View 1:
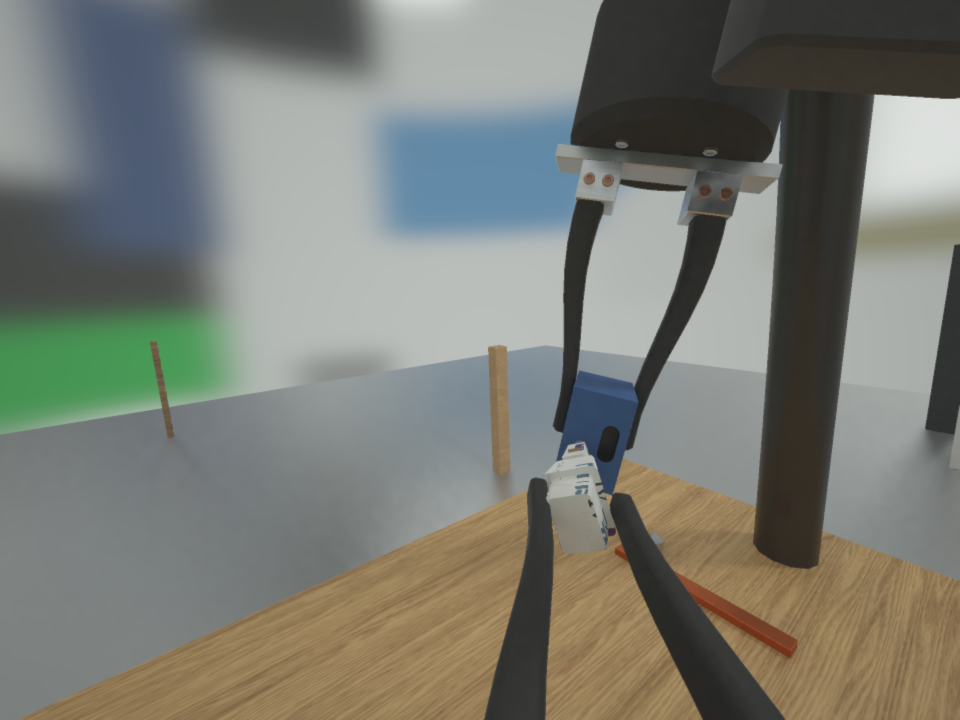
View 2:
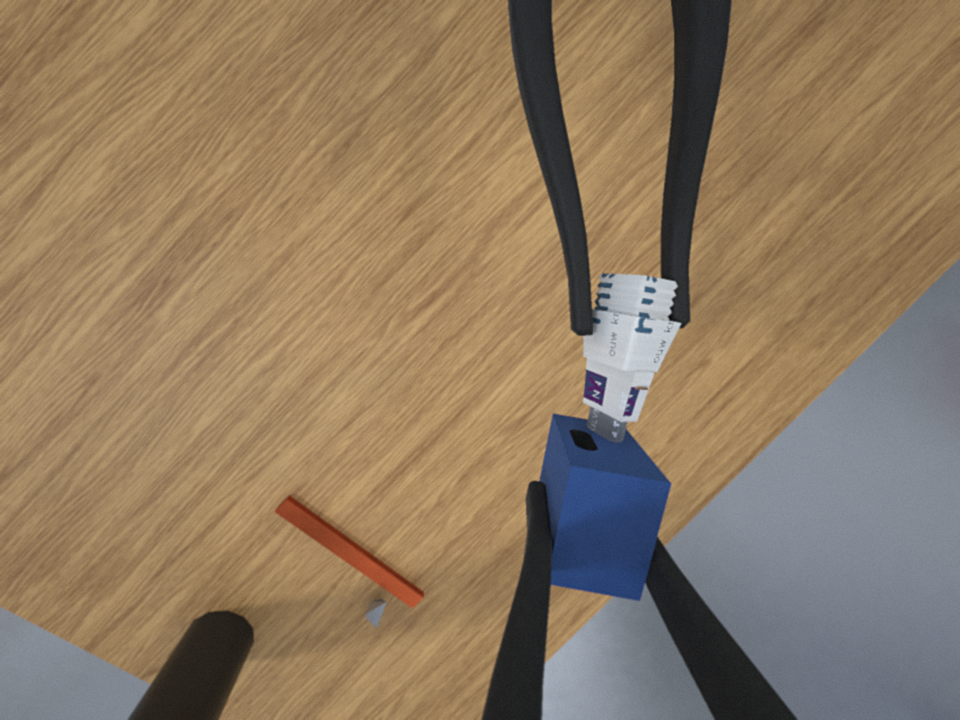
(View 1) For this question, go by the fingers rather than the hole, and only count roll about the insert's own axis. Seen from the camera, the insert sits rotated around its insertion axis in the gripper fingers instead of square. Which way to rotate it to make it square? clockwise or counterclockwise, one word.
clockwise
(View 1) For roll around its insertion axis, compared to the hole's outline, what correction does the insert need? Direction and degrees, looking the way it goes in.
Clockwise 29°
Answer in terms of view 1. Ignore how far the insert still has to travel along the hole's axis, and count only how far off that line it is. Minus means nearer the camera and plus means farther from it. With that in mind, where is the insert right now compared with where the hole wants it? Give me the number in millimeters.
+6.5 mm
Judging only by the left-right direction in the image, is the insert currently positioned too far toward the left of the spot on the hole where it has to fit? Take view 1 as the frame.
Yes
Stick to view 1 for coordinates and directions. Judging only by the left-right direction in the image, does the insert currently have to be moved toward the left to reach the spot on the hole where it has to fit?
No
